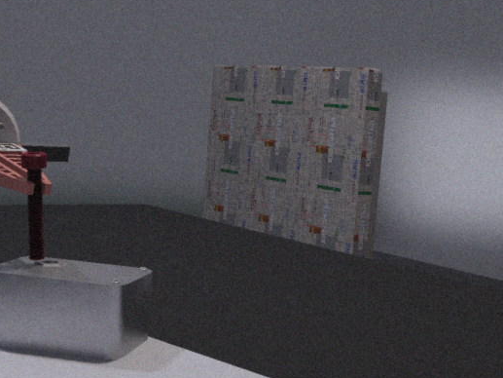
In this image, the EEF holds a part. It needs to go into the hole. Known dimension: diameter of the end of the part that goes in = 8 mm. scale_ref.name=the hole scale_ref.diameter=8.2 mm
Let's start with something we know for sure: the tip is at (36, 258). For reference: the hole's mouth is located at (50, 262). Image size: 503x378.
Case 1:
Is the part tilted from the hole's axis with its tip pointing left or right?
Right

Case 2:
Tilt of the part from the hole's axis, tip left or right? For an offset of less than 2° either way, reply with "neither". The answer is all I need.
Right

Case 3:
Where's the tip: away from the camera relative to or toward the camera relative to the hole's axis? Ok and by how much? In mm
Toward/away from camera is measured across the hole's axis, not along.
Unclear from this view: probably between 6.0 mm toward and 6.0 mm away. I'd look again from closer, or from another side.
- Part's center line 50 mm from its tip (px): (34, 163)
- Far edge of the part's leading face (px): (36, 256)
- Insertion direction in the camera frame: [-0.08, 0.99, 0.09]
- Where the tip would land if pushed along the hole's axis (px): (36, 262)
